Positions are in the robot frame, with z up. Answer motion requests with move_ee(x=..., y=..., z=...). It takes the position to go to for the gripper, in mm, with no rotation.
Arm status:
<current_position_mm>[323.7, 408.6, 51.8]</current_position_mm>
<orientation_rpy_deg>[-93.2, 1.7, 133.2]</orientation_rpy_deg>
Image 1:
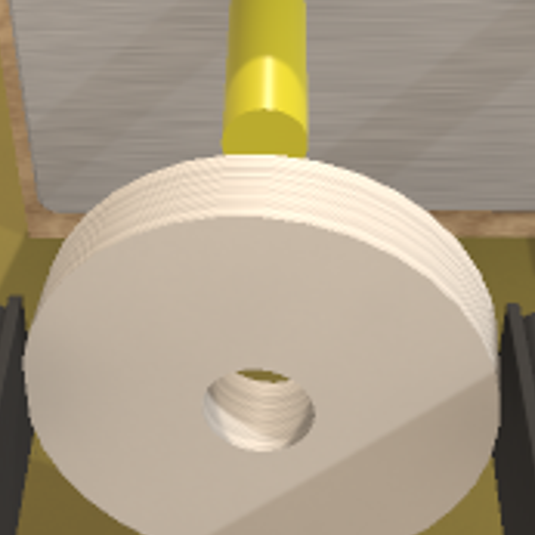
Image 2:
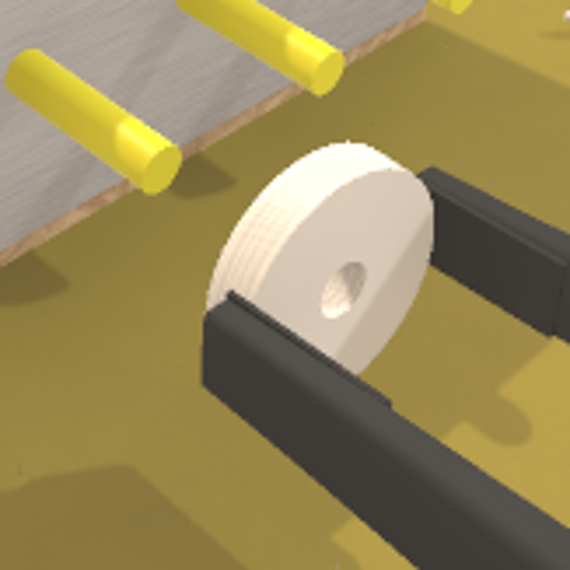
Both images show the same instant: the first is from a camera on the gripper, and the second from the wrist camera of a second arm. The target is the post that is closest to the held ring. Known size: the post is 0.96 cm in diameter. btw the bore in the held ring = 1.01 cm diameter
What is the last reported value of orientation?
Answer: [-93.2, 1.7, 133.2]

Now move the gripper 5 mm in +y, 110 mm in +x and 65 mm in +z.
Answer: move_ee(x=433.7, y=413.6, z=116.8)
